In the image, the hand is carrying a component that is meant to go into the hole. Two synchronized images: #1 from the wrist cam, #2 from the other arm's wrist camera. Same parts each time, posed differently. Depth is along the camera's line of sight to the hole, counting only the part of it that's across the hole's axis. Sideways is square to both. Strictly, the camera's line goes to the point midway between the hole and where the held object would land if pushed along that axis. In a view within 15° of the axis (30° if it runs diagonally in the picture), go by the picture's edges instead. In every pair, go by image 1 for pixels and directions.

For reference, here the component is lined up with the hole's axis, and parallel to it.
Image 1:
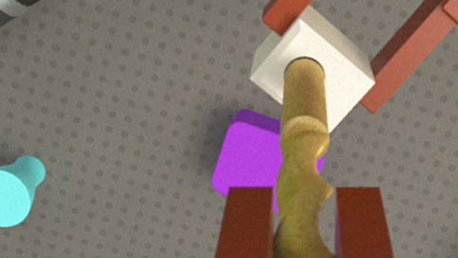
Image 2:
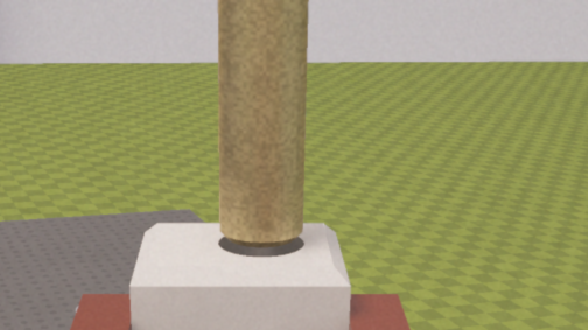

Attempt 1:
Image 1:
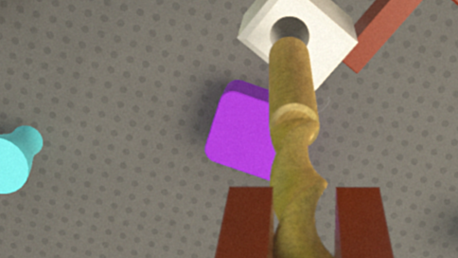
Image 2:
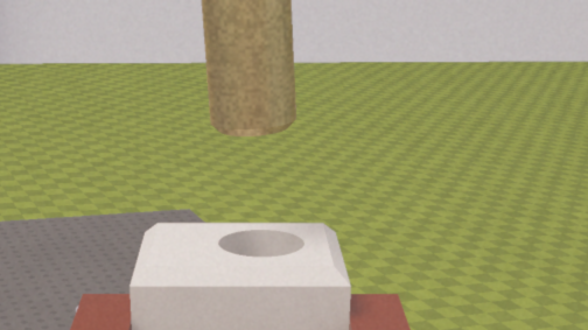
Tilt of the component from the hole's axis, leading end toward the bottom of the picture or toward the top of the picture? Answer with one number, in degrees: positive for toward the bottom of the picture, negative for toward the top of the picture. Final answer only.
-3.0
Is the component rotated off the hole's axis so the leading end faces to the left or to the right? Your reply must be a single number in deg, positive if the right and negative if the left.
-2.3
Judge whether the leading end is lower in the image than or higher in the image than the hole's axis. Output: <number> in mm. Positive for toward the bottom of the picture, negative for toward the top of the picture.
1.8
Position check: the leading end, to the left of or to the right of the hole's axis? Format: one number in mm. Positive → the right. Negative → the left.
0.0
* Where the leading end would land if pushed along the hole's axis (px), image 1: (290, 41)

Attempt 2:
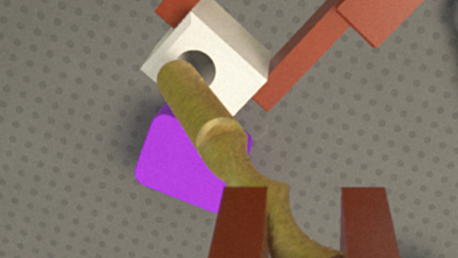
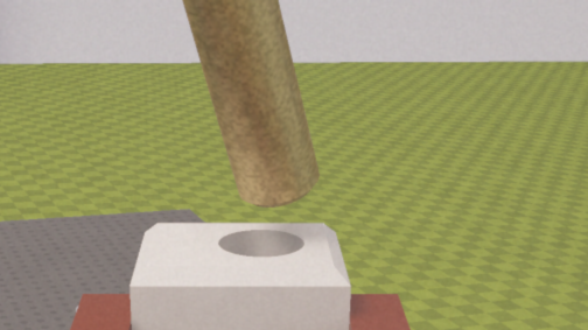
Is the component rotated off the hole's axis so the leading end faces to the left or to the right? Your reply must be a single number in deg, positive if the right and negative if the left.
-17.5
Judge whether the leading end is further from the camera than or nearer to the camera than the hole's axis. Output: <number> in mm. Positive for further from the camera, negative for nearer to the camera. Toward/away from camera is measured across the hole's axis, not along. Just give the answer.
2.8
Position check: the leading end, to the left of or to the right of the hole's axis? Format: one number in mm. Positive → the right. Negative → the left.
-4.0
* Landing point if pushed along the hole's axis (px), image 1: (179, 72)

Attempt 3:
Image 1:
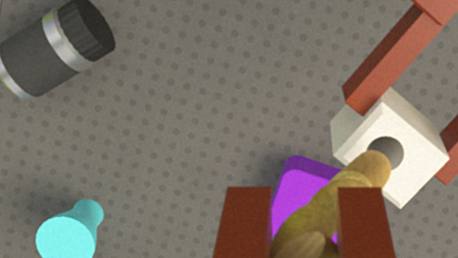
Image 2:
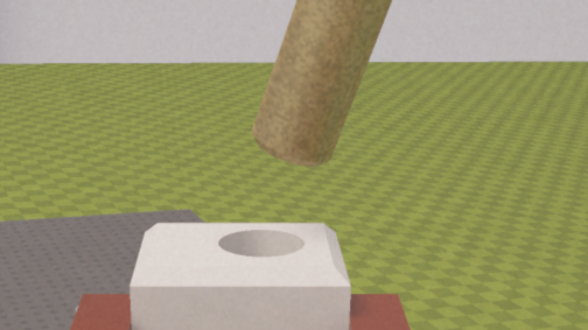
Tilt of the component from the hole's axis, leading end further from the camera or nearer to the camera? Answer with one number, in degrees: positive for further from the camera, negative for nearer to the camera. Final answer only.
17.7
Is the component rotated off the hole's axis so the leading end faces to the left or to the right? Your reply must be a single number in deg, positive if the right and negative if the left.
6.7
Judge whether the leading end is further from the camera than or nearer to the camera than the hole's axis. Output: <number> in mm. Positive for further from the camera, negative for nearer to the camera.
-1.3
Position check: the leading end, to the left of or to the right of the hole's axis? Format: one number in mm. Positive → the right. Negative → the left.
-5.3
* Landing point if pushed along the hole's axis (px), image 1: (369, 154)

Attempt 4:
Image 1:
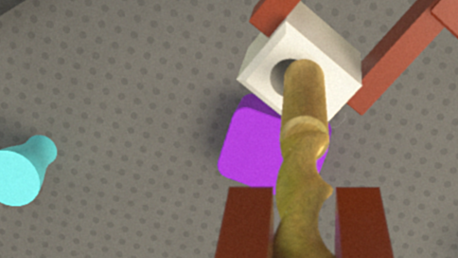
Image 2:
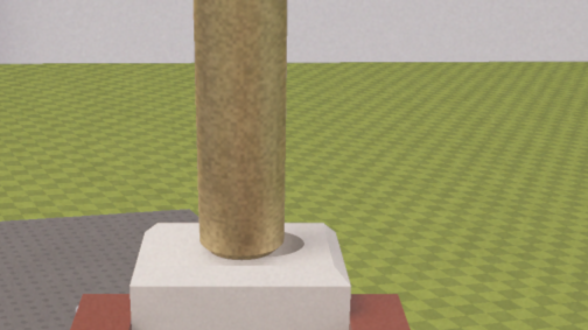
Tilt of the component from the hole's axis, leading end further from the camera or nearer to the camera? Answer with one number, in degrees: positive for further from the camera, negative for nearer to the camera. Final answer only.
3.2
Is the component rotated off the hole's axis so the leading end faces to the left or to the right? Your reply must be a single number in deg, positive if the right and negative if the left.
-2.3
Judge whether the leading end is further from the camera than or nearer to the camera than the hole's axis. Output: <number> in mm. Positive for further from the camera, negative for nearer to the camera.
-1.4
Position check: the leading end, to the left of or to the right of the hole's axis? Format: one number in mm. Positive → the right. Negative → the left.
4.3
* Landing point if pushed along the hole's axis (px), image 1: (304, 77)
